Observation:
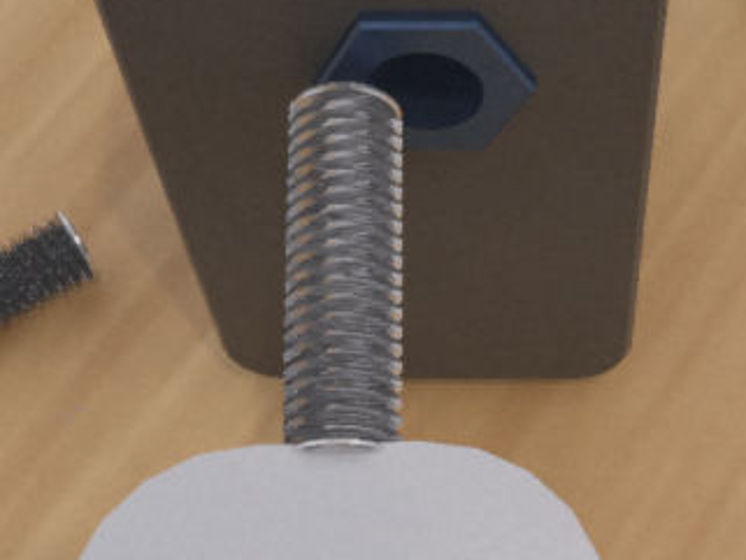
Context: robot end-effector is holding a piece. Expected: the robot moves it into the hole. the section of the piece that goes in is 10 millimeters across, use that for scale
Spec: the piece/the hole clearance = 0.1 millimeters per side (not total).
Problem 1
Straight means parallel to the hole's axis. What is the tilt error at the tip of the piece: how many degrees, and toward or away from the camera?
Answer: 7° toward the camera
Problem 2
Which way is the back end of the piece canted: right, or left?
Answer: It's canted right.
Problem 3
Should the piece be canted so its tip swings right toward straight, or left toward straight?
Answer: Right
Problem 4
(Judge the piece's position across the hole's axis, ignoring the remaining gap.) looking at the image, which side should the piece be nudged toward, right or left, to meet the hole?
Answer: right
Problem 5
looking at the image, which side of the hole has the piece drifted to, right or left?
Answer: left
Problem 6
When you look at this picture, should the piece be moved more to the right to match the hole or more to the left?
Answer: right
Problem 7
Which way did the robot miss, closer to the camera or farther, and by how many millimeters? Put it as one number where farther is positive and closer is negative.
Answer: +2 mm
